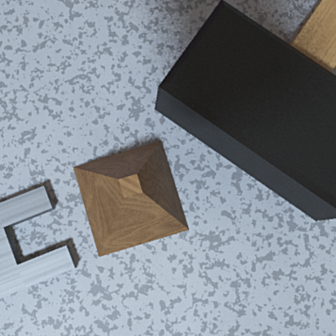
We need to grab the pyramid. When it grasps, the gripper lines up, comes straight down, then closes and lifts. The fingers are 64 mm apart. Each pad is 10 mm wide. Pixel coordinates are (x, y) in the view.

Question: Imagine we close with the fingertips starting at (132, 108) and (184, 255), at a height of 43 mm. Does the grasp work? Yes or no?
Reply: Yes
